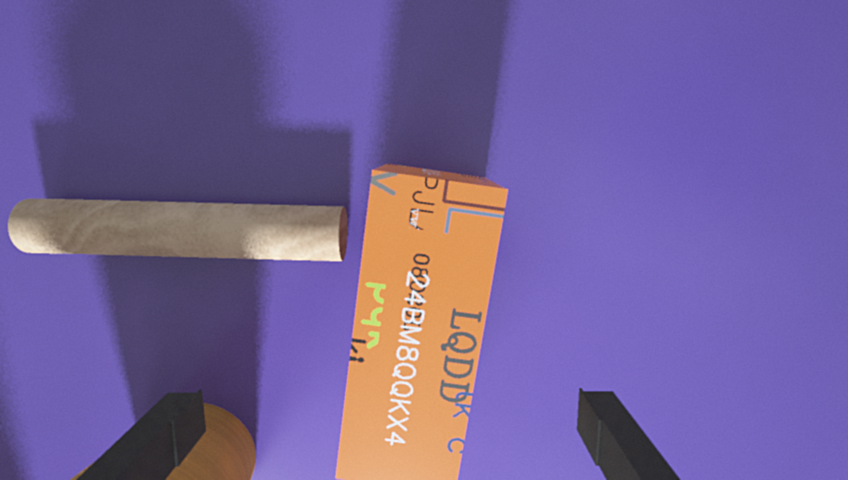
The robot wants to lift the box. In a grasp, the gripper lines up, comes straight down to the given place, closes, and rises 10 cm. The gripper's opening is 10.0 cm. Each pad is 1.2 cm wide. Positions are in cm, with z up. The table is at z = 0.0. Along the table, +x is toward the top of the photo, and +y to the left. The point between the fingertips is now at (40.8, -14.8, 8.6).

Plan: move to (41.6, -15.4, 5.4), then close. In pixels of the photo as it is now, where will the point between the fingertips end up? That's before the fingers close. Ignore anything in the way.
(415, 336)

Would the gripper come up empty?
No
